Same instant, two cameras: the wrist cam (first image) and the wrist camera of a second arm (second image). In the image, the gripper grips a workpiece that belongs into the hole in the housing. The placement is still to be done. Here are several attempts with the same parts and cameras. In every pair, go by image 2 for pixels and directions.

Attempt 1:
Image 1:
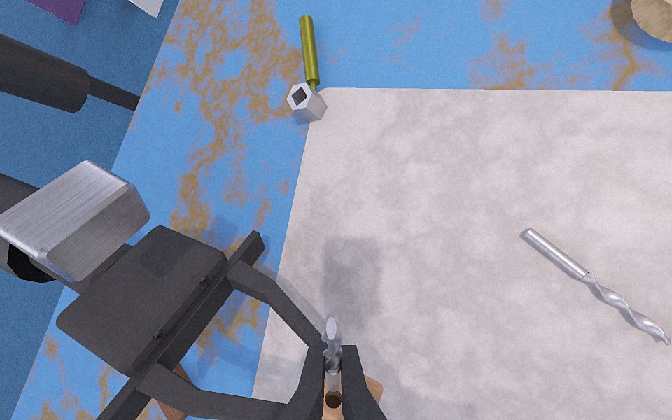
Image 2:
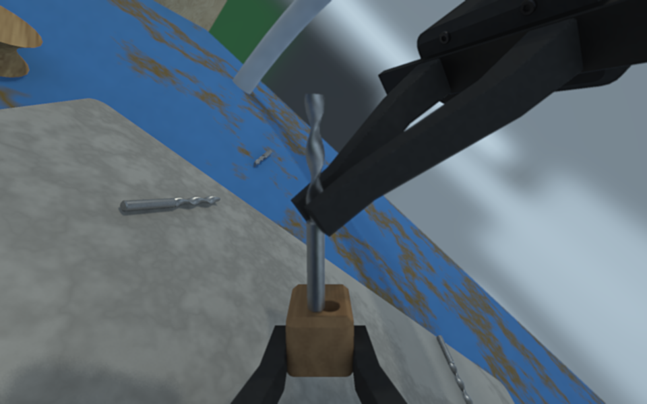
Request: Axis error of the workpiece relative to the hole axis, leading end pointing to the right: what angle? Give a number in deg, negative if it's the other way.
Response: 0

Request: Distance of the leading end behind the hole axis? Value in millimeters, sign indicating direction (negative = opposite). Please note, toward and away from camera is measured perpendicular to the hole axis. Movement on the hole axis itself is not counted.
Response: -2
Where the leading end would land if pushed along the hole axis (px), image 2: [316, 309]

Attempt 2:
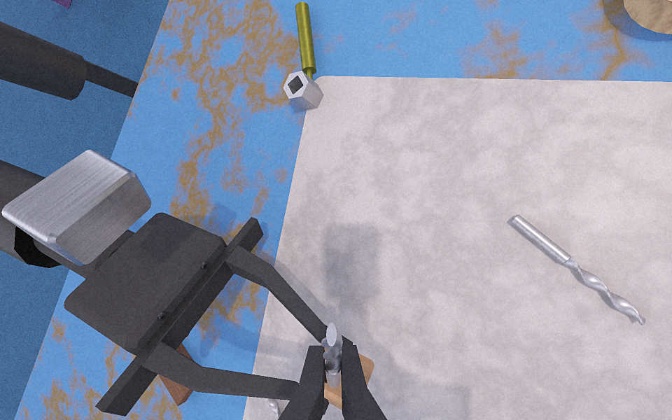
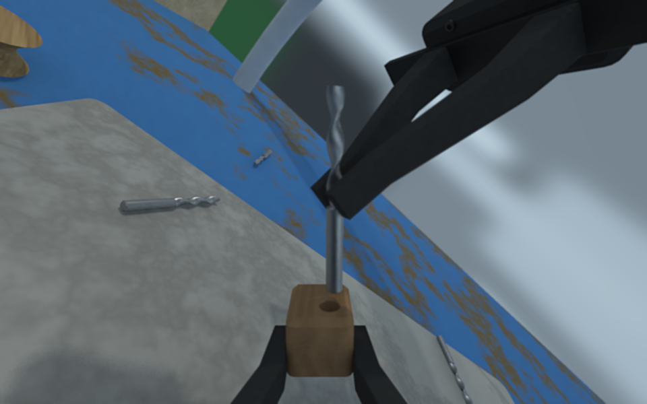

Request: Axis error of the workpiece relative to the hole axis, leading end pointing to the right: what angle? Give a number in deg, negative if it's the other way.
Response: 0

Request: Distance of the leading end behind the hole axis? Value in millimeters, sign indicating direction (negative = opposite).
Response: 4
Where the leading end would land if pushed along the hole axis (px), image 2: [334, 299]

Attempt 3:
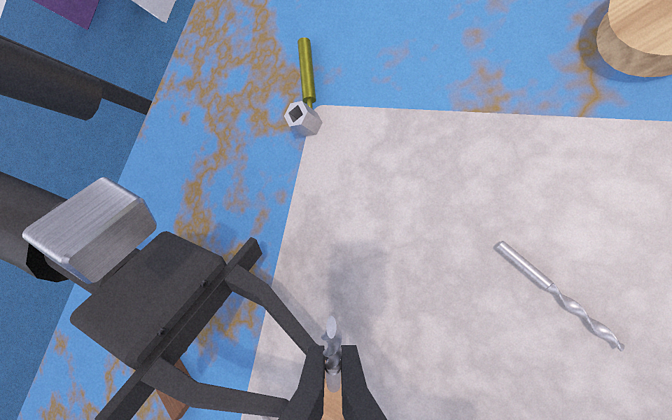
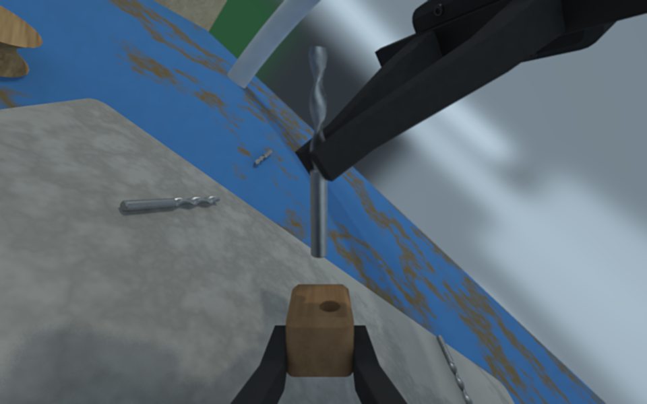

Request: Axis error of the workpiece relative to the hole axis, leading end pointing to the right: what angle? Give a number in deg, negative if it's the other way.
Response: 0

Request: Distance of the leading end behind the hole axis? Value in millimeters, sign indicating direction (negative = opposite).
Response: 7
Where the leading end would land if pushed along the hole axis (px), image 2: [319, 295]

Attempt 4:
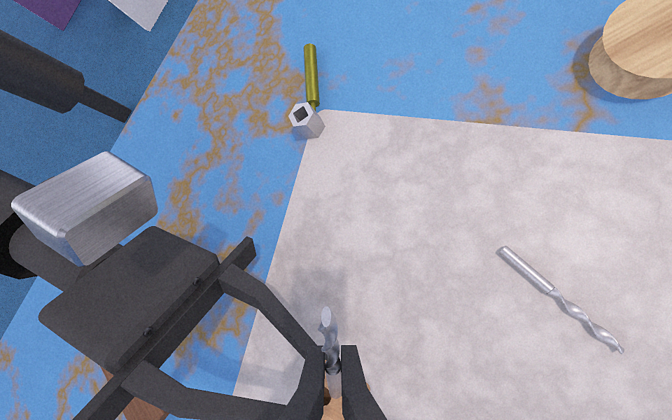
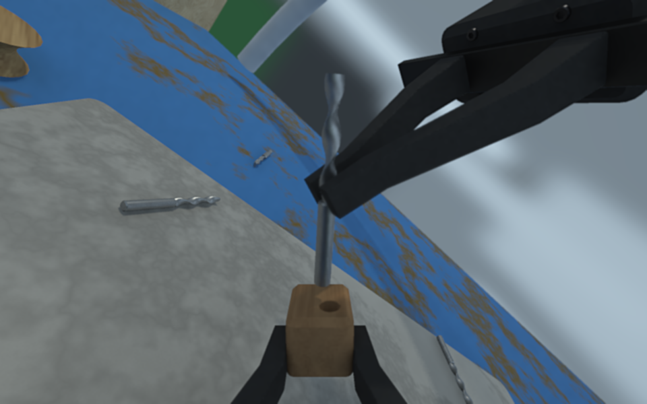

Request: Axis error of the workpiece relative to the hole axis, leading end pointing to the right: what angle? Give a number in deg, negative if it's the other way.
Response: -3

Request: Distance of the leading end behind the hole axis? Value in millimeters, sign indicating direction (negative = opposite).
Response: 4
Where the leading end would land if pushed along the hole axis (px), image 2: [322, 299]
